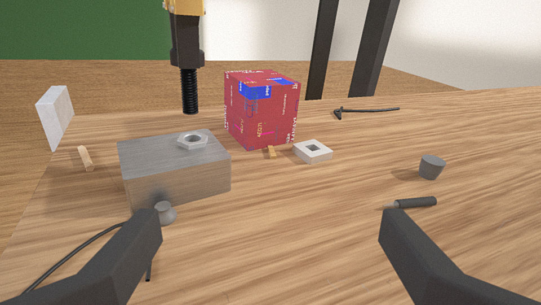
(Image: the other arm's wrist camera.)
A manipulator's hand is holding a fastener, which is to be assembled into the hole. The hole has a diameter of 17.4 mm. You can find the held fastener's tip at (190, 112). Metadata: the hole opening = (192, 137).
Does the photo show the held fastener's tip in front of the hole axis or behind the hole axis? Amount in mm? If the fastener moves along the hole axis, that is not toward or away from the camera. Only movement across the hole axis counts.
Unclear from this view: somewhere between 9.0 mm in front and 2.0 mm behind. I'd look again from closer, or from another side.
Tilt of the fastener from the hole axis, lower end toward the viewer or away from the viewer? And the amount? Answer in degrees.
1° toward
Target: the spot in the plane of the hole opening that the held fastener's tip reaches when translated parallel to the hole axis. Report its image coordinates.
(192, 138)
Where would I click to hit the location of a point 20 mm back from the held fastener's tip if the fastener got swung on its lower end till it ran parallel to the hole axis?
(189, 92)
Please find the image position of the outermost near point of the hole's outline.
(192, 141)
